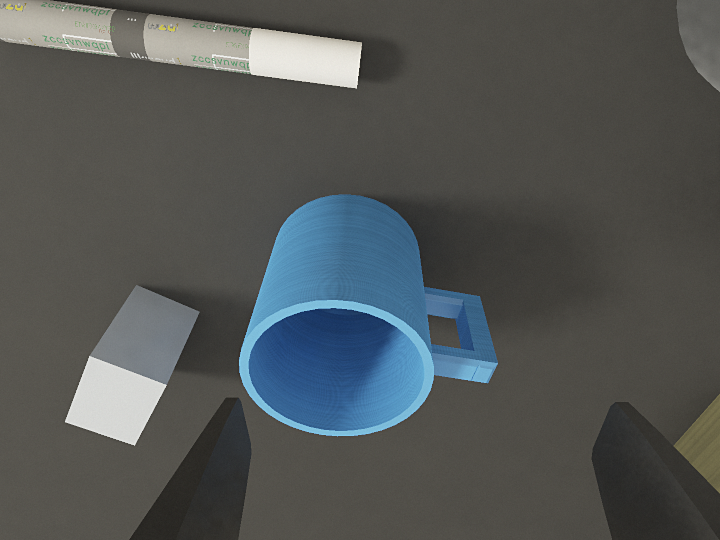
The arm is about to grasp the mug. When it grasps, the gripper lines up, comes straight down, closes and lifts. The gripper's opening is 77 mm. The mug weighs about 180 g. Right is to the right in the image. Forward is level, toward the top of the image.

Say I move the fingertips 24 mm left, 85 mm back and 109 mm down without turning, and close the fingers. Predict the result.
It's held firmly, and lifts cleanly.

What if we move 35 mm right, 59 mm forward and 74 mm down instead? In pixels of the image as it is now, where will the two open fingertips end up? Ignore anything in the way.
(405, 63) and (695, 60)

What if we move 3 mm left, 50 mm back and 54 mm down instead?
(288, 387) and (500, 389)
